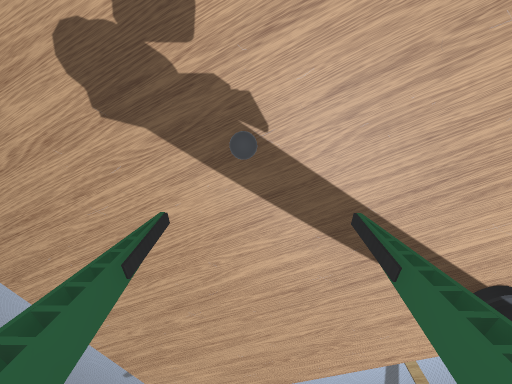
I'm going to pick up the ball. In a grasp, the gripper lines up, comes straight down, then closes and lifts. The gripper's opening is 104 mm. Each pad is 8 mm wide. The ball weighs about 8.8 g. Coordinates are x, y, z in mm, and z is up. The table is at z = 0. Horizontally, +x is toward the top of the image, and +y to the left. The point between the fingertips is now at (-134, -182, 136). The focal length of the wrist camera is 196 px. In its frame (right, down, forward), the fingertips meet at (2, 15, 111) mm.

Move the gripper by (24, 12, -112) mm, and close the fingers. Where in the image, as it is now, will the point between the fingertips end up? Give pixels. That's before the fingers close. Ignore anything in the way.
(248, 138)

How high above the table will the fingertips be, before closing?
24 mm

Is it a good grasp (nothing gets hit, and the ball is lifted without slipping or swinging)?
No
